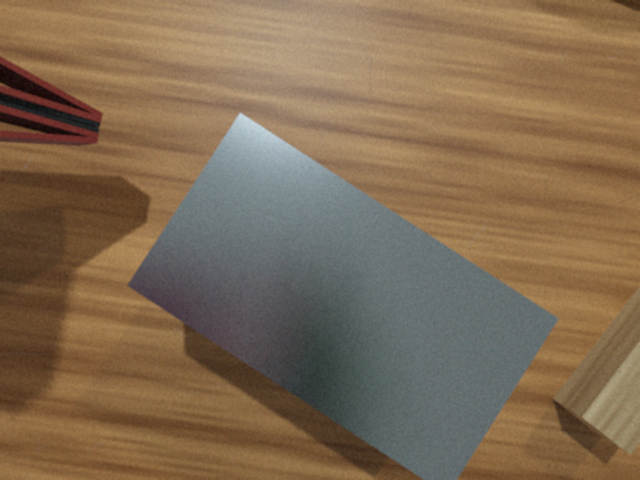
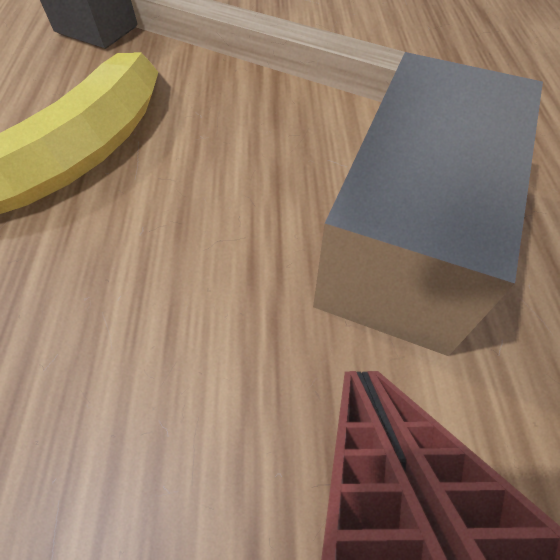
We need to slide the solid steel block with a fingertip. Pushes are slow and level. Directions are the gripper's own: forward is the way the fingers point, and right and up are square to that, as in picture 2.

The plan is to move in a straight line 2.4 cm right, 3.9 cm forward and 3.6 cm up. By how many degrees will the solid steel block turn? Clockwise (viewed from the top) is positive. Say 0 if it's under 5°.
0

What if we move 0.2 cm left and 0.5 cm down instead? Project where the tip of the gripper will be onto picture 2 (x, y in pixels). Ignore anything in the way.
(351, 412)

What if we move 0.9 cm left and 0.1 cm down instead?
(329, 401)

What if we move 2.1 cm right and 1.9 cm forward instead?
(410, 367)

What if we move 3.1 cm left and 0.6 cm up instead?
(256, 382)

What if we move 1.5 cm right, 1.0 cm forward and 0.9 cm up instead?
(400, 354)

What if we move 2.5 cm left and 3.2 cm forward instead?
(277, 353)
